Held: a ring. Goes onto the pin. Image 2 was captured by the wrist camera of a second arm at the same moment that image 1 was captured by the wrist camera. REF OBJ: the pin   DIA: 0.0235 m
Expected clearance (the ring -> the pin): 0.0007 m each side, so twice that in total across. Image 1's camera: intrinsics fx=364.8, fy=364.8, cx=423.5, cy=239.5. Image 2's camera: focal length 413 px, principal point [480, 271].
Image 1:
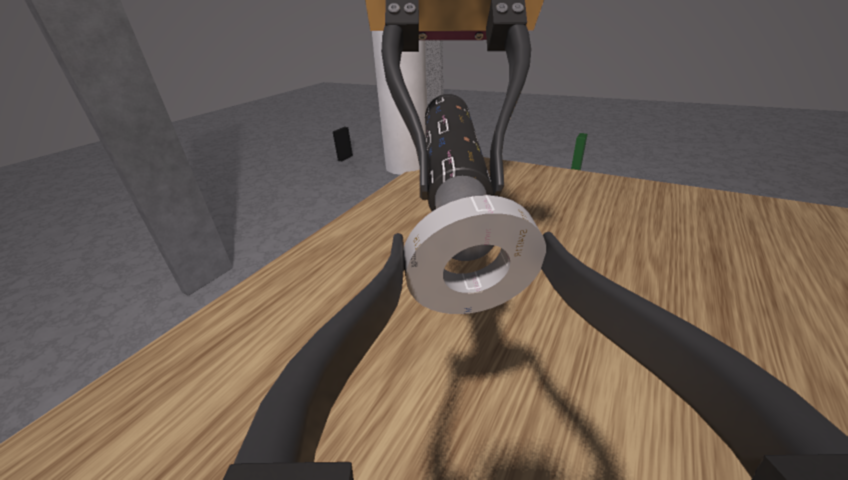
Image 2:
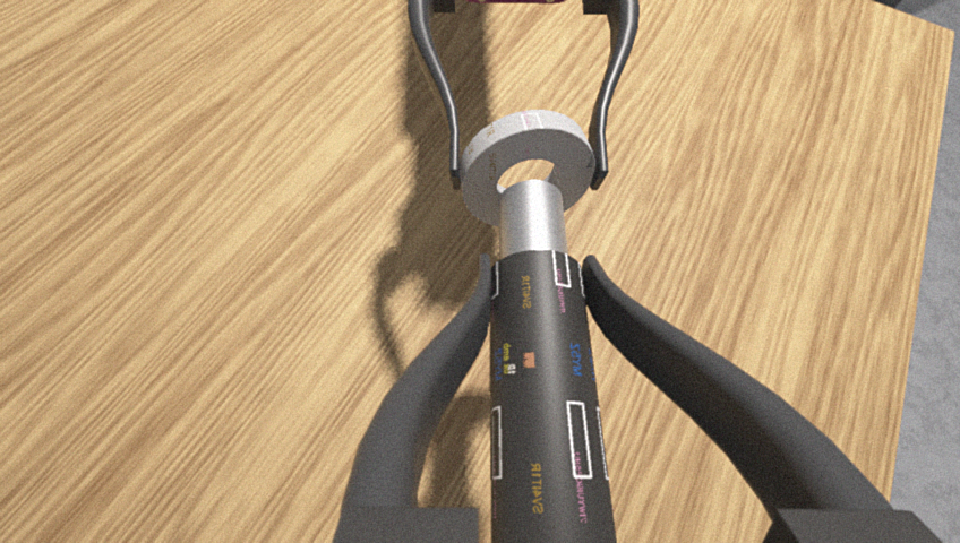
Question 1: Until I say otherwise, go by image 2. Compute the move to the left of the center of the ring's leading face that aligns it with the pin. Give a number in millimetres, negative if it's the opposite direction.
0
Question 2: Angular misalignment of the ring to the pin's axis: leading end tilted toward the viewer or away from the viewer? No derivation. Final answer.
Toward
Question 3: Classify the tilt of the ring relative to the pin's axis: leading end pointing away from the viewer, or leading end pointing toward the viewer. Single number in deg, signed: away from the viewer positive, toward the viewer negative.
-3
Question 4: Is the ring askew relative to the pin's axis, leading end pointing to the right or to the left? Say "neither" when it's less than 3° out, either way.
Right
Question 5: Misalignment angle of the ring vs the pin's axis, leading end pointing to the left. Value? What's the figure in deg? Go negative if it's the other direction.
-10
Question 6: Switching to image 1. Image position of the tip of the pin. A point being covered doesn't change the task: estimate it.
[467, 238]
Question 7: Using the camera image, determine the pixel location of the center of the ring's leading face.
[469, 251]
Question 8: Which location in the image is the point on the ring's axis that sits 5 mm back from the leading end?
[473, 260]
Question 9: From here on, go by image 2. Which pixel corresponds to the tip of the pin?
[529, 201]
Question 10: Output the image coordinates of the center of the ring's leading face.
[528, 184]
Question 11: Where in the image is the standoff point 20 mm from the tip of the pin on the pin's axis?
[527, 161]
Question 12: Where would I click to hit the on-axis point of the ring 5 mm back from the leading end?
[526, 175]
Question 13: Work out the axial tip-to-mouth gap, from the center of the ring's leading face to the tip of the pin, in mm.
8
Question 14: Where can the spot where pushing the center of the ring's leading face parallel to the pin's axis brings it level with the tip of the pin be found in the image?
[529, 201]
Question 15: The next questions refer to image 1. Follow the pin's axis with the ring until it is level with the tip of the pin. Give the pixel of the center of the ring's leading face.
[467, 238]
